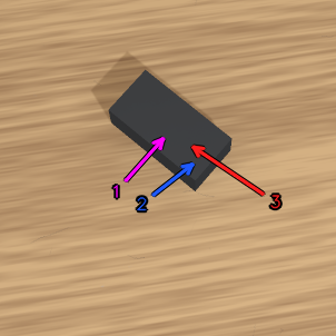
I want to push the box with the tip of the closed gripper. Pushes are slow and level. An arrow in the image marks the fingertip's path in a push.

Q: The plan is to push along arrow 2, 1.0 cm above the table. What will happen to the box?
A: It slides, and turns counterclockwise by about 30° (seen from above).
